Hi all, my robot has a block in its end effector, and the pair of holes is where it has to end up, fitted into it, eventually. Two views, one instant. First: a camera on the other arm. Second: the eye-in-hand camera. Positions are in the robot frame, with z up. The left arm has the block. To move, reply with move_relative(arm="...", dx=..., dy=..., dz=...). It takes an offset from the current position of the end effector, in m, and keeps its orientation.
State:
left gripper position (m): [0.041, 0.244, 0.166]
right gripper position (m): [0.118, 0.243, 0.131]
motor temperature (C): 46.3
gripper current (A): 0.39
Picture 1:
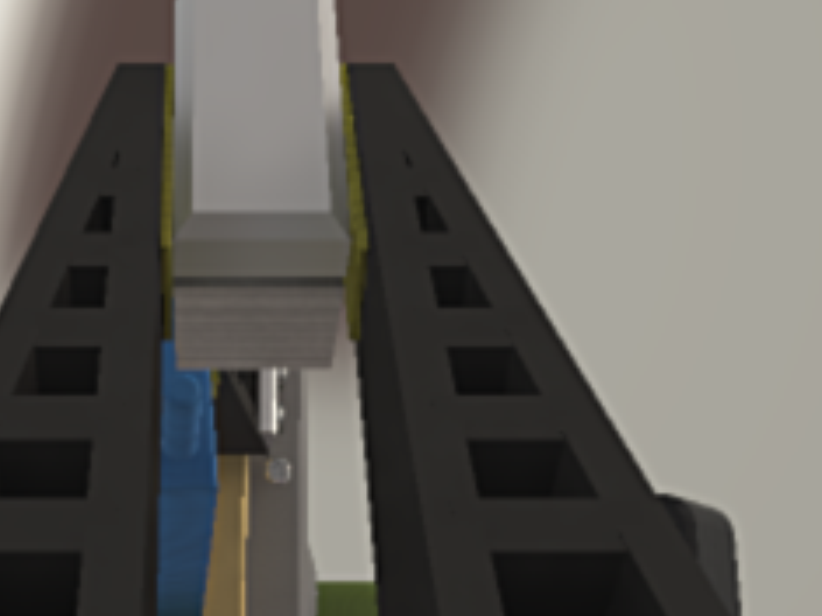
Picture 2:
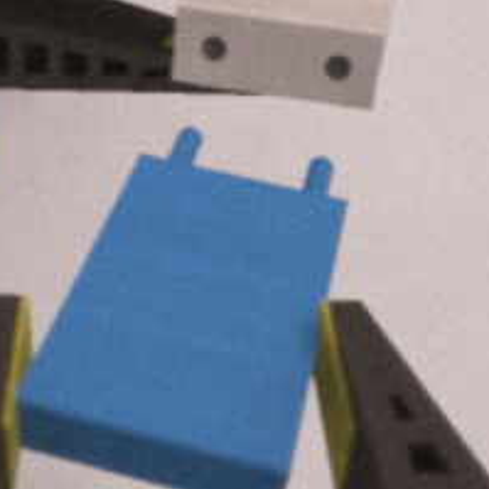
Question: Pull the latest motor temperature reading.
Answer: 46.3 C

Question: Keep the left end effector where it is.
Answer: move_relative(arm="left", dx=0.000, dy=0.000, dz=0.000)
